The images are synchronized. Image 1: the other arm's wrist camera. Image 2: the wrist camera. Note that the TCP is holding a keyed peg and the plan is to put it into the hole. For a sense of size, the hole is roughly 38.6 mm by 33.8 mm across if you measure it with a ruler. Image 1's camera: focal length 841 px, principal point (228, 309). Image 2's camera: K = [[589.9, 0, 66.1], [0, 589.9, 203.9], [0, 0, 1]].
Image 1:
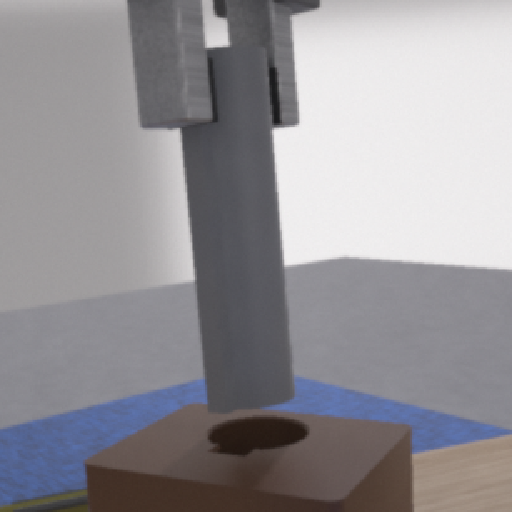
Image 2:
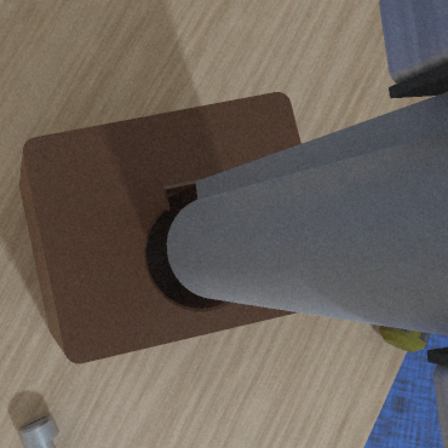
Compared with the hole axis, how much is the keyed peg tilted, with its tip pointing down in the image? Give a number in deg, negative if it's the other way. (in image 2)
-1
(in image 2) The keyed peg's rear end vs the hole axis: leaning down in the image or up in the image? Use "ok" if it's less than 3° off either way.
ok
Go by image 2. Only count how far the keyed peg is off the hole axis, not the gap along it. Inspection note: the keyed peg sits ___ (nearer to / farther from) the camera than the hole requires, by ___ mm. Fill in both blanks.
Farther from, 1 mm
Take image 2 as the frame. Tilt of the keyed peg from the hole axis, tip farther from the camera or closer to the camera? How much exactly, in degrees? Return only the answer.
3° closer
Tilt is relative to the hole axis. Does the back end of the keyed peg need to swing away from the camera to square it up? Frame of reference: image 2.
No
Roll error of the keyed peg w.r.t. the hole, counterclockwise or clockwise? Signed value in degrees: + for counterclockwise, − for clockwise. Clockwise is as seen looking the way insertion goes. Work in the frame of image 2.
-6
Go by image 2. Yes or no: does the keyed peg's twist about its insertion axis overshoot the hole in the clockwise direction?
Yes
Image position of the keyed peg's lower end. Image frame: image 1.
(251, 398)
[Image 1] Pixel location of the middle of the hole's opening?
(257, 432)
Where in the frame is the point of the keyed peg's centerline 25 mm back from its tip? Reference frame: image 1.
(245, 325)
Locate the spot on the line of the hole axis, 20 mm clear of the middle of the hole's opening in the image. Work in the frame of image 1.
(254, 375)
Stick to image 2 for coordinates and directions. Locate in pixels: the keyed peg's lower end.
(215, 247)
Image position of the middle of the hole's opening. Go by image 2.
(200, 253)
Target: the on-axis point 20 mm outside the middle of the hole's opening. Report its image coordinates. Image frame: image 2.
(223, 250)
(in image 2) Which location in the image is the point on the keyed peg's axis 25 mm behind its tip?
(257, 245)
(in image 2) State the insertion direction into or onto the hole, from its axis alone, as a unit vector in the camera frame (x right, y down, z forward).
[-0.10, 0.11, 0.99]
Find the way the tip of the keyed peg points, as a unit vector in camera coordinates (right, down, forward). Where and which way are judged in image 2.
[-0.16, 0.09, 0.98]
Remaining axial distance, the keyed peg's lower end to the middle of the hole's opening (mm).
12 mm
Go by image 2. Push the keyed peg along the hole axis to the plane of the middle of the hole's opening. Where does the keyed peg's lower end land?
(202, 249)
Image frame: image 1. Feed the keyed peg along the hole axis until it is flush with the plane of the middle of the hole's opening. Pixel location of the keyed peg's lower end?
(253, 432)
